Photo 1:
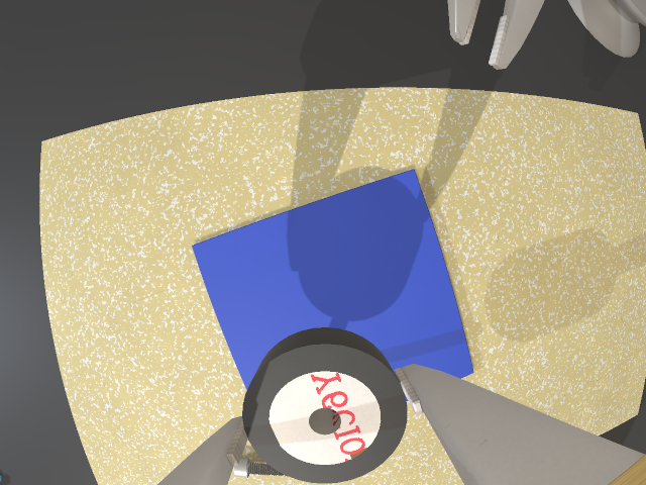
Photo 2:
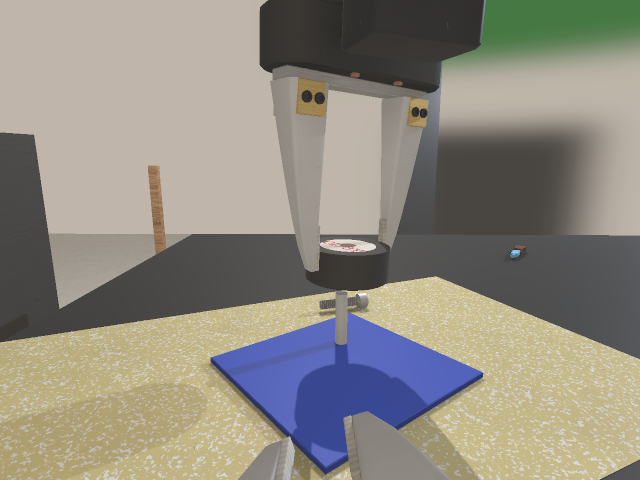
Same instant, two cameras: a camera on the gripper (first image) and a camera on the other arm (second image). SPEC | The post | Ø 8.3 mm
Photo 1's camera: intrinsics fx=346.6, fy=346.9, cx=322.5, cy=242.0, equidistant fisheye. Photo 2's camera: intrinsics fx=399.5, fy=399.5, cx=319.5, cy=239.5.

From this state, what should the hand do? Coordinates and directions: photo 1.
Move the held piece 1.4 mm left and 9.8 mm away from the camera. Then push it straight on.
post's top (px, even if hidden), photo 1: (321, 400)
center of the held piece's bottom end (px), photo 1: (324, 394)
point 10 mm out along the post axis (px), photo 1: (322, 411)
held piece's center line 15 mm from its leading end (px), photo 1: (324, 412)
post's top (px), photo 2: (341, 293)
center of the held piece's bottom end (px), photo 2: (346, 277)
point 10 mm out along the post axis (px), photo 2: (341, 279)
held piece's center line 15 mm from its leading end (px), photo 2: (347, 255)
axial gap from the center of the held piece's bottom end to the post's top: 14.0 mm
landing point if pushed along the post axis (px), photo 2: (346, 298)
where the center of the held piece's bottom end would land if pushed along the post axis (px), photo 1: (323, 379)
